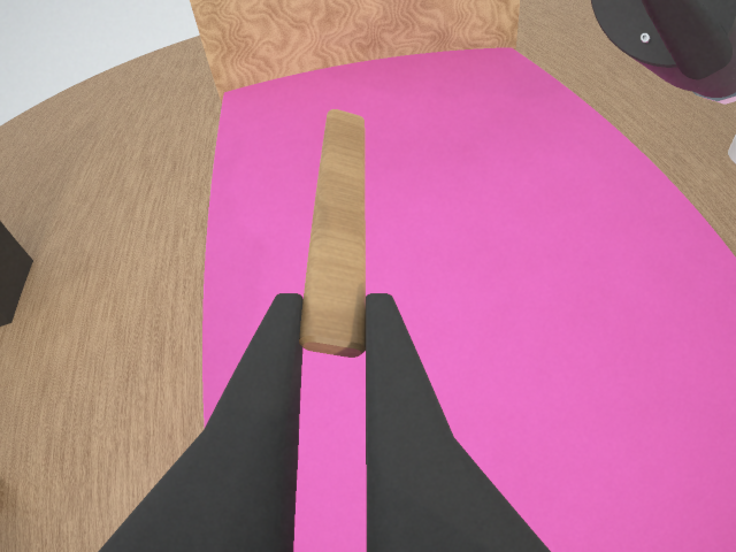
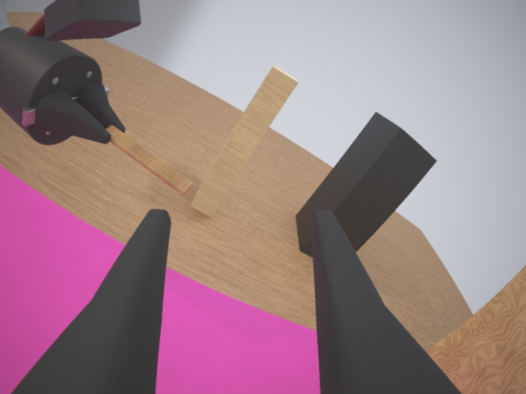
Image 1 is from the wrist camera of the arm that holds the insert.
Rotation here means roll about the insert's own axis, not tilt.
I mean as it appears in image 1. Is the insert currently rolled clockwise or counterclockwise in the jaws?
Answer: clockwise

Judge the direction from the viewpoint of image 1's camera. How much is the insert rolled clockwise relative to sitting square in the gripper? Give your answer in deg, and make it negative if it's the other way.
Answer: 19

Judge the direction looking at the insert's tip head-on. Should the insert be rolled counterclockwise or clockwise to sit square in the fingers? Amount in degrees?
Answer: 19 degrees clockwise

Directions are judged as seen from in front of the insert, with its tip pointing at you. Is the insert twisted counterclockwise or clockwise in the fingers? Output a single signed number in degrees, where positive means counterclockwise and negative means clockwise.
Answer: 19
